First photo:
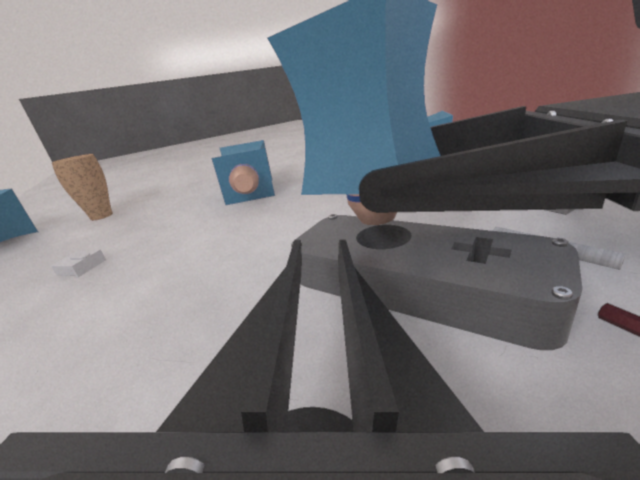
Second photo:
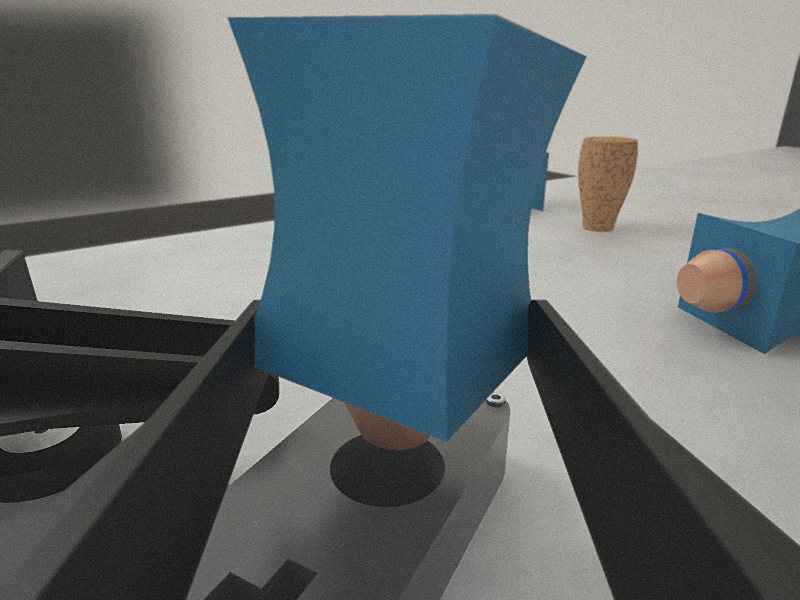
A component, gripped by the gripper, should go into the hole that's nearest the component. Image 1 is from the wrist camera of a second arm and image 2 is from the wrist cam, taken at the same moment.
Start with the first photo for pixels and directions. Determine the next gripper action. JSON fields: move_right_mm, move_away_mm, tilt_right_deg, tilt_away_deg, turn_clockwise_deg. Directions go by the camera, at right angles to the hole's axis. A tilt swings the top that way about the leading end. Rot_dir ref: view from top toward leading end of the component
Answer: {"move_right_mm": 2.1, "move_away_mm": -1.6, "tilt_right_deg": 3, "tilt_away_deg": -4, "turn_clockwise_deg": 0}
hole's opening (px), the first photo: (383, 236)
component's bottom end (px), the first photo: (377, 218)
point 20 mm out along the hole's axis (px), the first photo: (381, 197)
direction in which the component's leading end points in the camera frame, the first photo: [0.19, 0.91, 0.37]
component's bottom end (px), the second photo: (394, 428)
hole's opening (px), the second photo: (387, 465)
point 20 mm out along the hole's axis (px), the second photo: (386, 391)
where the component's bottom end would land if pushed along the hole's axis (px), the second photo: (395, 459)
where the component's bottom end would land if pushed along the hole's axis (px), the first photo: (379, 234)
